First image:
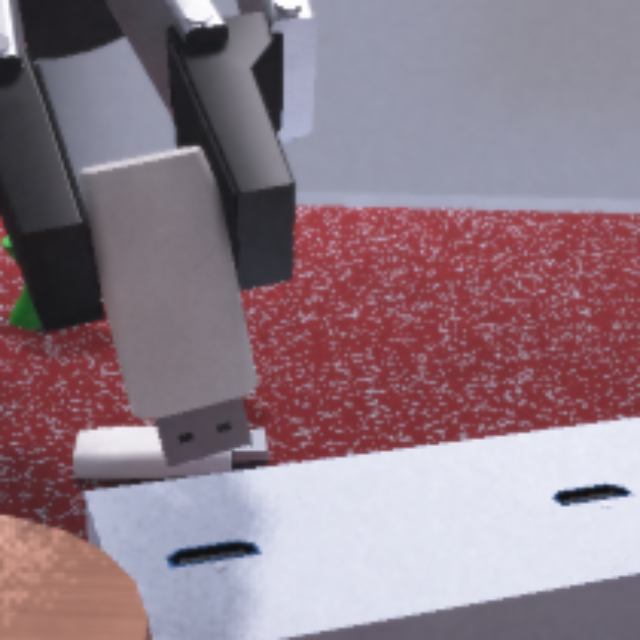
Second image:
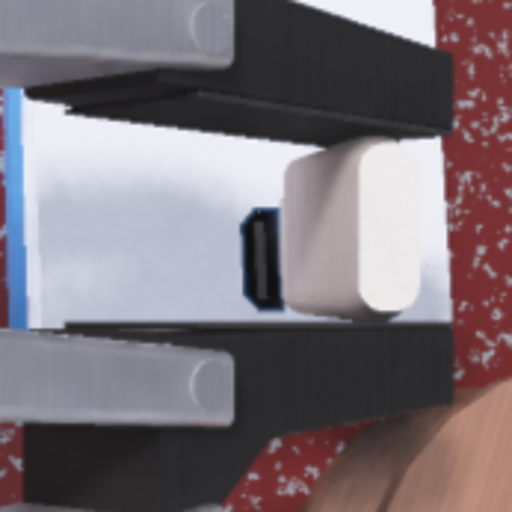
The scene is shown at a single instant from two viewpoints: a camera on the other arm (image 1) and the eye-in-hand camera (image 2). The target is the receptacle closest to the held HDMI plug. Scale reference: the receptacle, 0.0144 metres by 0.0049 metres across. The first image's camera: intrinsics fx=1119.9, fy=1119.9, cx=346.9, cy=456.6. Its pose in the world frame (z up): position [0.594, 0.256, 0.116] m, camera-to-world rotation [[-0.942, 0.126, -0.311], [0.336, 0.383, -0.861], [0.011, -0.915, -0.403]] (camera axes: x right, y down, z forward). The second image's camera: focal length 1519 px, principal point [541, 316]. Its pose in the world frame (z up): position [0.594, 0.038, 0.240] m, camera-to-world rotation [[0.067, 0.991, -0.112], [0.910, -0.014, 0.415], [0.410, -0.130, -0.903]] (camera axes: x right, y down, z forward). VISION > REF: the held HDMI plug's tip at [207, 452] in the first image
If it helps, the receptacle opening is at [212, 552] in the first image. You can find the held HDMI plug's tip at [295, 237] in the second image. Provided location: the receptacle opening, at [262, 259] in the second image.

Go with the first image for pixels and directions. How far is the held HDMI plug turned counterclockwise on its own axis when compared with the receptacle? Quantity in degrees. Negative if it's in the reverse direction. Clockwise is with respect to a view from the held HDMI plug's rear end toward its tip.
-1
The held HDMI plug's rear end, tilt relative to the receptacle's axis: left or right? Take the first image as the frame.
Left
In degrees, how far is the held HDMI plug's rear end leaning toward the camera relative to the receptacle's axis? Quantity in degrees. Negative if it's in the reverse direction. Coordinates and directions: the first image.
-1
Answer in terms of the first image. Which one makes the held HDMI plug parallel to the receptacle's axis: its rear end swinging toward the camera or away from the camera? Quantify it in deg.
Toward, 1°
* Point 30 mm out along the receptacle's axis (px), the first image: [205, 385]
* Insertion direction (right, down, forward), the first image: [-0.01, 0.92, 0.40]
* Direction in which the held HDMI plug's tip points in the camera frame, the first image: [0.15, 0.91, 0.40]
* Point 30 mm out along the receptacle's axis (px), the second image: [319, 220]
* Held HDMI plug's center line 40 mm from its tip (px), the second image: [372, 229]
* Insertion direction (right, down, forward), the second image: [-0.41, 0.13, 0.90]
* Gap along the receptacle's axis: 18 mm
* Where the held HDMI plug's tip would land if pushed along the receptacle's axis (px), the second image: [262, 259]
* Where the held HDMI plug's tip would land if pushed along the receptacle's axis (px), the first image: [212, 552]
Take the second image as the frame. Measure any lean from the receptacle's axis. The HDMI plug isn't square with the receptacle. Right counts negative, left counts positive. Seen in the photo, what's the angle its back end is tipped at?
3°
